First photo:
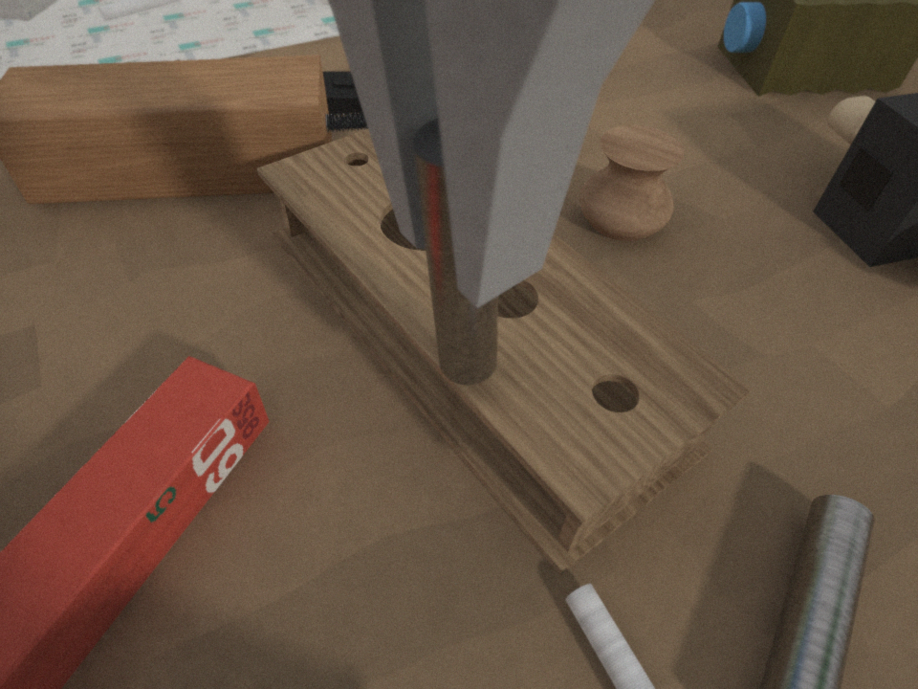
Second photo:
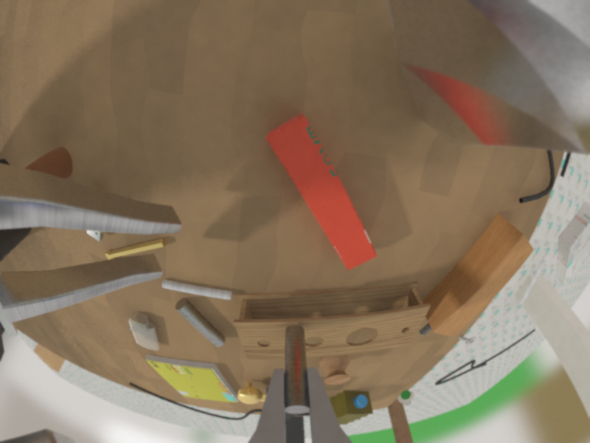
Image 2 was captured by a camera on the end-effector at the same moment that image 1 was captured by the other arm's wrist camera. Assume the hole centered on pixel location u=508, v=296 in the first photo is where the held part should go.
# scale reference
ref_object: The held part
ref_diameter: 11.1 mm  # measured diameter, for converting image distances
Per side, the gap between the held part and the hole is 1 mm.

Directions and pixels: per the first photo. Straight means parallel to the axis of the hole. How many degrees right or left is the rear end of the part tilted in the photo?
4° left.

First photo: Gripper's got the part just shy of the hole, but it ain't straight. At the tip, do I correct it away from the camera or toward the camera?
Toward

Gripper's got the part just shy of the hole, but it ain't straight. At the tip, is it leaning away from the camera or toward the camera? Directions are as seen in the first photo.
Away

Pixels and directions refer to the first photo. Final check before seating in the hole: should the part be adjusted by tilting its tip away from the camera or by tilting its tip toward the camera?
It should be adjusted by tilting its tip 4° toward the camera.

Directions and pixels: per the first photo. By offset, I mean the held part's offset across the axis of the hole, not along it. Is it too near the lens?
Yes

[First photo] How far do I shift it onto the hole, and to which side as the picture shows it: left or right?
7 mm to the right
